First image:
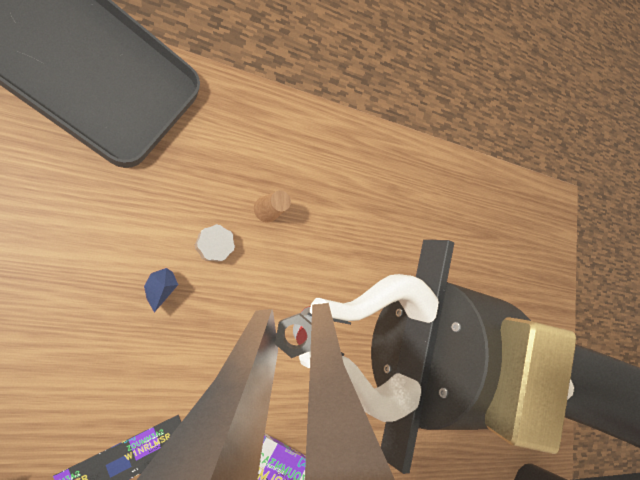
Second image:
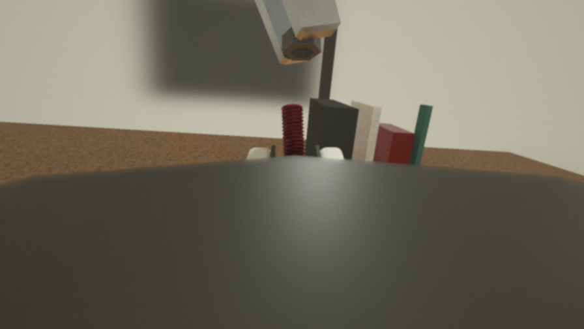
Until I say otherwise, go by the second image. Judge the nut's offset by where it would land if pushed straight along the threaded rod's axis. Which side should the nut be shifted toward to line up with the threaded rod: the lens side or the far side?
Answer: the lens side
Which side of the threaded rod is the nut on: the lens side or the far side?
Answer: the far side
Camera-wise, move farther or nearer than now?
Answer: Nearer
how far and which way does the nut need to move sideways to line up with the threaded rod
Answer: 4.6 mm left
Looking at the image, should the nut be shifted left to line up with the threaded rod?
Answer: Yes
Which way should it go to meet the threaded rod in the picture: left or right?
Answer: Left
